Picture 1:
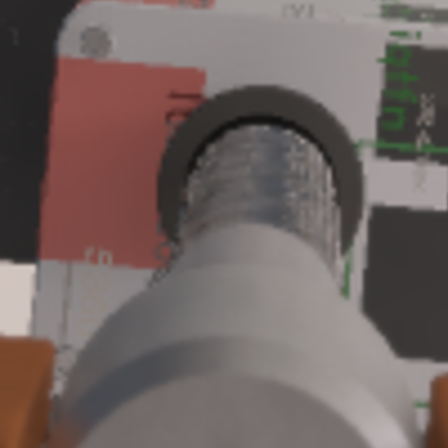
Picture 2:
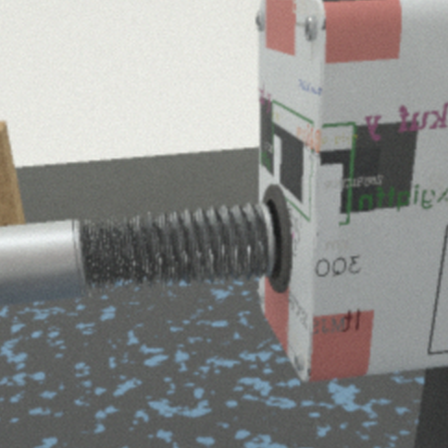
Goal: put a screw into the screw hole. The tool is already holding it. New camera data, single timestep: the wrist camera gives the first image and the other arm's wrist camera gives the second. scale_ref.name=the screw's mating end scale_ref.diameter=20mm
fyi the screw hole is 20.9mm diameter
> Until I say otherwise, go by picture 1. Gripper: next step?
It's lined up and straight, so slide it straight in.
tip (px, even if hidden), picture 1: [261, 197]
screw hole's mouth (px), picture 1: [260, 193]
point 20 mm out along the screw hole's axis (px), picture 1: [256, 235]
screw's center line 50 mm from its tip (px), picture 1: [248, 322]
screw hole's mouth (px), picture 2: [272, 240]
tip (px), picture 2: [266, 240]
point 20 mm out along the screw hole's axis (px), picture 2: [197, 247]
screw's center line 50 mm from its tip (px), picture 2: [74, 259]
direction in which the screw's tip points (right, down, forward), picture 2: [0.99, -0.12, 0.10]
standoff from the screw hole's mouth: 2 mm
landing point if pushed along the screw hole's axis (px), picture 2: [272, 239]
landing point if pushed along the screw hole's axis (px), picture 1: [261, 194]

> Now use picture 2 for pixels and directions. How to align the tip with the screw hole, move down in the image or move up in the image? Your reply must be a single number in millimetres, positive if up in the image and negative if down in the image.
0
